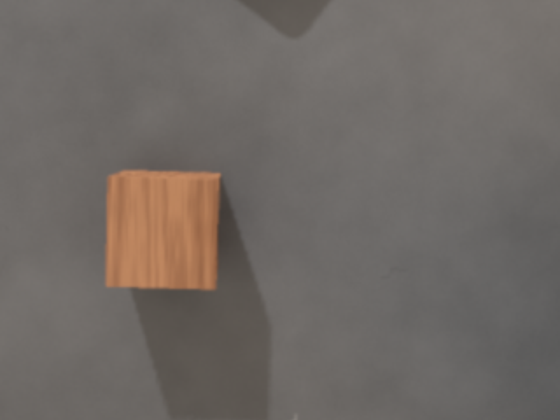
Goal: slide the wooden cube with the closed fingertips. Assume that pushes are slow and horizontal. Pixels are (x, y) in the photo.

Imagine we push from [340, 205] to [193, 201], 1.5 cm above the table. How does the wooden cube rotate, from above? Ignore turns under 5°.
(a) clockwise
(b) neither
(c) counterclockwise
c
